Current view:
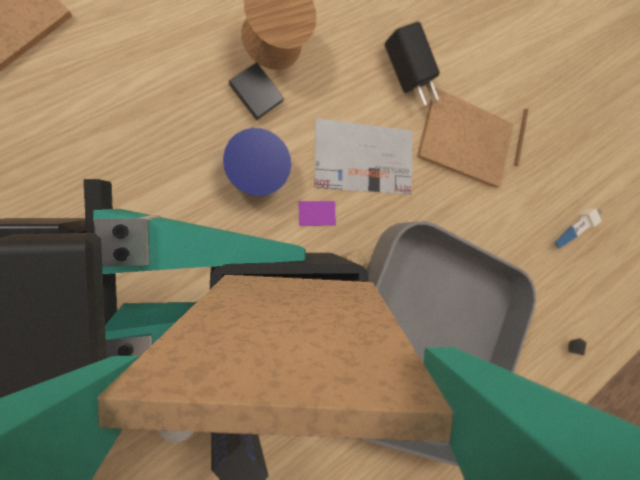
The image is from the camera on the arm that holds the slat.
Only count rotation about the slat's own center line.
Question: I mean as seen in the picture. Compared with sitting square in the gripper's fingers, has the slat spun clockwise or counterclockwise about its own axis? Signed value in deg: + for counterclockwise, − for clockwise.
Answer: -4
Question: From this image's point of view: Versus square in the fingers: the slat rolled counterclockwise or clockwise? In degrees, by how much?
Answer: clockwise, 4°
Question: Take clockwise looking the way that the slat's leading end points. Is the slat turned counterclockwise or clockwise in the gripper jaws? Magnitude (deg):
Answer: clockwise, 4°
